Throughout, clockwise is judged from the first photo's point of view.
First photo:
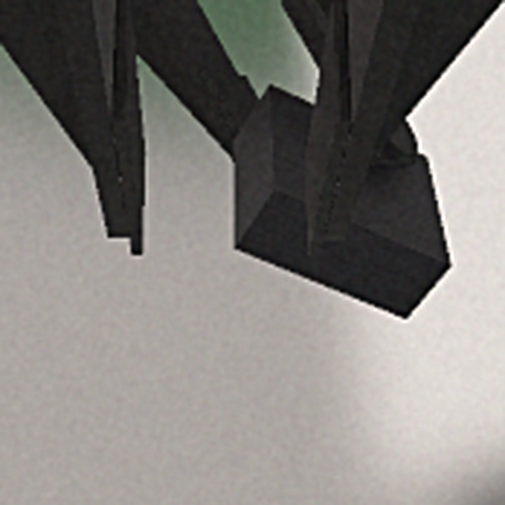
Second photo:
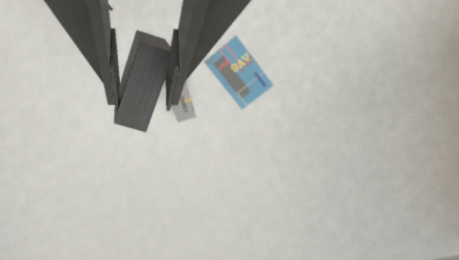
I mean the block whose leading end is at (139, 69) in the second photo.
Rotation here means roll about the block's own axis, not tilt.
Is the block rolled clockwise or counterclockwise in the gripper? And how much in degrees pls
counterclockwise, 17 deg
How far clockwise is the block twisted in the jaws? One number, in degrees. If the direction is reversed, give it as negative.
-17
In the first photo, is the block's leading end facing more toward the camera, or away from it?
toward
